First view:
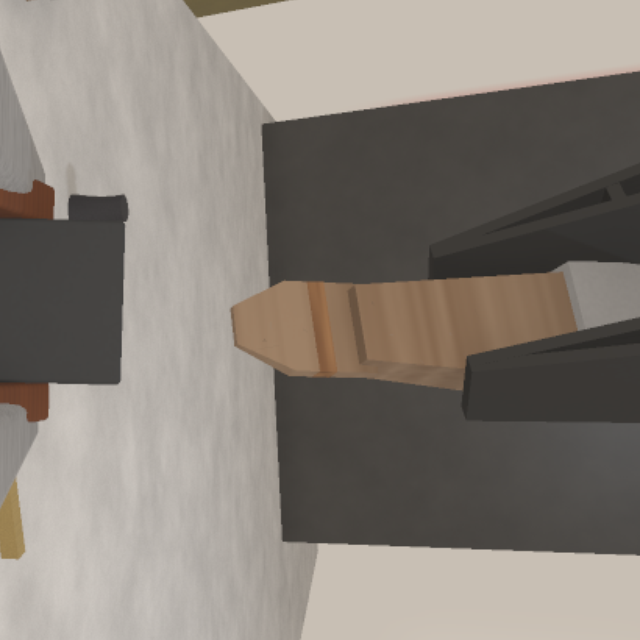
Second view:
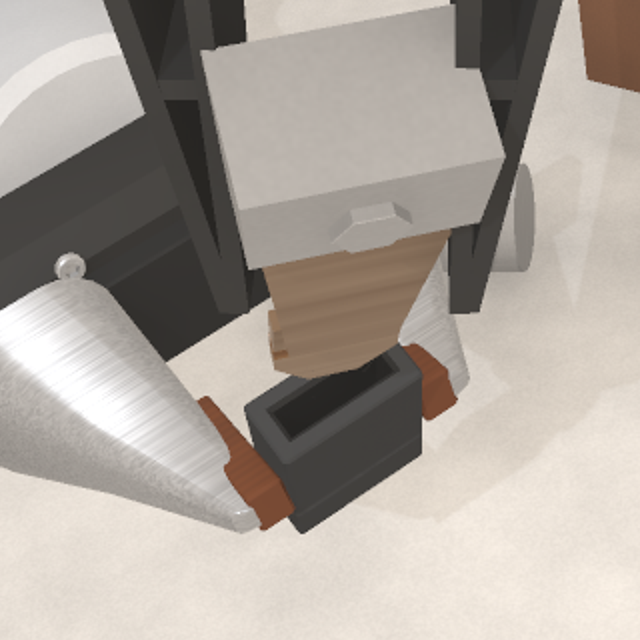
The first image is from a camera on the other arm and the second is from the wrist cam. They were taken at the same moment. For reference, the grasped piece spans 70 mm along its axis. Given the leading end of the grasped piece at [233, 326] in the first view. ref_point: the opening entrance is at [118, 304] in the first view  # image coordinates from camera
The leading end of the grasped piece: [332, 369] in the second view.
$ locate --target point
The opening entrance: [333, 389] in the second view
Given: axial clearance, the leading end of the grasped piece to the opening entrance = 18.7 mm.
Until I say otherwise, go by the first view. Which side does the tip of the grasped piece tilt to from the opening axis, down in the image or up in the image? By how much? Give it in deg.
Up, 0.6°

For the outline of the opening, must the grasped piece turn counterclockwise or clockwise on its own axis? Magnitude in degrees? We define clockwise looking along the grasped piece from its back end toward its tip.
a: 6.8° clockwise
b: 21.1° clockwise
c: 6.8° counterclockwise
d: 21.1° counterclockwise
d

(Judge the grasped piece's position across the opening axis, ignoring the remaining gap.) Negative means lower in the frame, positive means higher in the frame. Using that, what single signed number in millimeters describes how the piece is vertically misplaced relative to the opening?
-2.7 mm

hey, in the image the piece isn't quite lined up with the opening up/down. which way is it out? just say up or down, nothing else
down

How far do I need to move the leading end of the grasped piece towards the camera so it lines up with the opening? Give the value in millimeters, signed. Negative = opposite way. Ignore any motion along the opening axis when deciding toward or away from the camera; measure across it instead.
+5.0

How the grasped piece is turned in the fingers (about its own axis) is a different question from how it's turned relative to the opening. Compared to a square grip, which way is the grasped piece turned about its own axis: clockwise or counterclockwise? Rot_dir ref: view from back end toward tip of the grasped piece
Counterclockwise

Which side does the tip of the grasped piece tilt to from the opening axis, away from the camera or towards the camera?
Towards

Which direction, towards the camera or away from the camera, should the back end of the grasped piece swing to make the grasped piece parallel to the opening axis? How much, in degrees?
Towards, 8.1°
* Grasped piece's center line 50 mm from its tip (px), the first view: [519, 336]
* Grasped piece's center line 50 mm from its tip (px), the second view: [344, 204]
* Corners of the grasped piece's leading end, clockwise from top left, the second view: [306, 371], [355, 360], [357, 368], [308, 379]
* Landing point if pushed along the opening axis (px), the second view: [339, 427]
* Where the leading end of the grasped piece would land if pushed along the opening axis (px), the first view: [113, 322]

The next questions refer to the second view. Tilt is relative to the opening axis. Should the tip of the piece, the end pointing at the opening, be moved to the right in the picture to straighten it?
Yes

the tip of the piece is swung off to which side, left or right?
left
